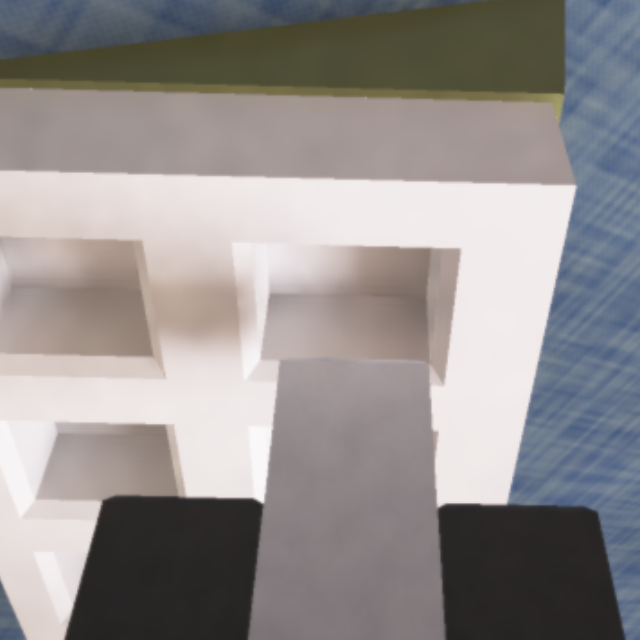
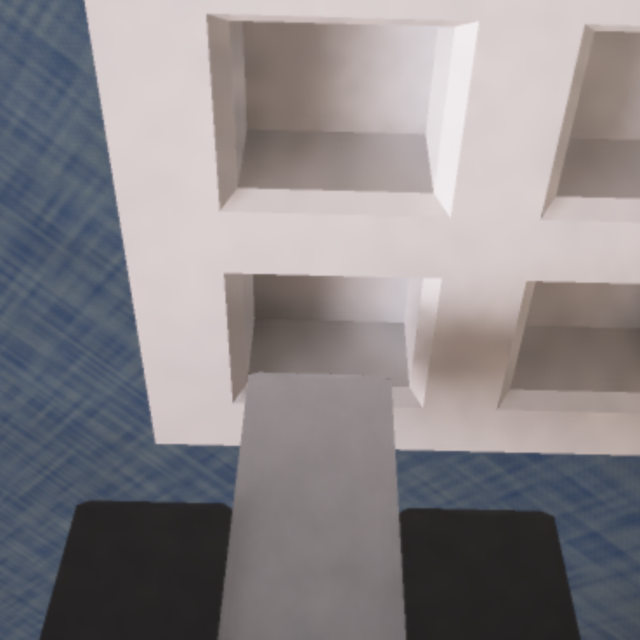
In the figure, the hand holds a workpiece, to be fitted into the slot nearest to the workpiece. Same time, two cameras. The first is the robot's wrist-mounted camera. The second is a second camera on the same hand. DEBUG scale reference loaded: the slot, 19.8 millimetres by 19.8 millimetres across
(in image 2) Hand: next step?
It's lined up and straight, so guide it straight in.
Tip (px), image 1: (353, 396)
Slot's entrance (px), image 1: (345, 319)
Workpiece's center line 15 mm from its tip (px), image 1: (348, 565)
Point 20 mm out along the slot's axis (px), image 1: (337, 518)
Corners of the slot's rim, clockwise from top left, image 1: (249, 254), (443, 259), (431, 377), (258, 372)
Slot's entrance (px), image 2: (330, 345)
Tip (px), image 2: (318, 409)
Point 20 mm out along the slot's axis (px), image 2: (327, 537)
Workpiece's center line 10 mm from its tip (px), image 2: (315, 512)
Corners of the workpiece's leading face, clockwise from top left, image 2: (259, 372), (380, 375), (374, 444), (261, 441)
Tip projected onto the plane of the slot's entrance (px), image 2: (320, 340)
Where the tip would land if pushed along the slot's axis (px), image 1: (355, 324)
